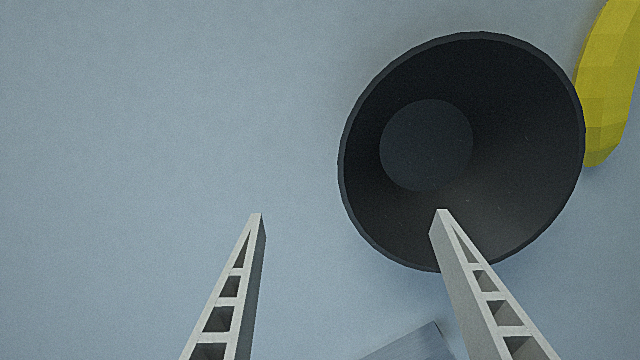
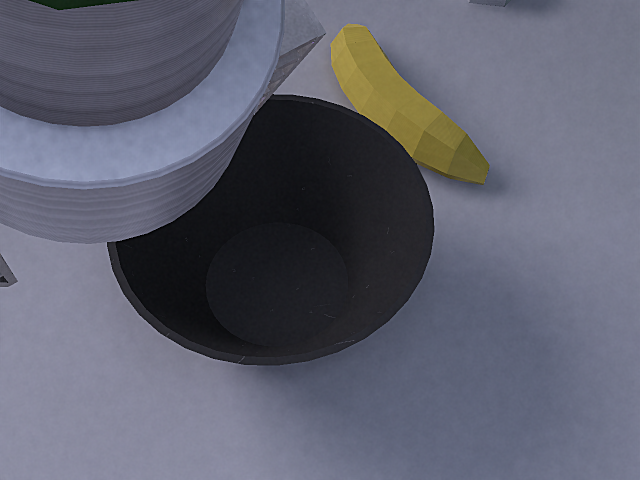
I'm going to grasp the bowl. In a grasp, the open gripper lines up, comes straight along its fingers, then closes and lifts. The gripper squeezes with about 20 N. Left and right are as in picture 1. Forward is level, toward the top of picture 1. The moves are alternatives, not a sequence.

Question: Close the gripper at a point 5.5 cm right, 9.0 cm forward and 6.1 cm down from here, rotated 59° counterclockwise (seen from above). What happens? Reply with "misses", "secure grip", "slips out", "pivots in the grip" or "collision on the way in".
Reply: misses

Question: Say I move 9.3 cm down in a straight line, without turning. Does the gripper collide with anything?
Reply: No.

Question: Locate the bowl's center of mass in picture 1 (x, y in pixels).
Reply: [437, 153]
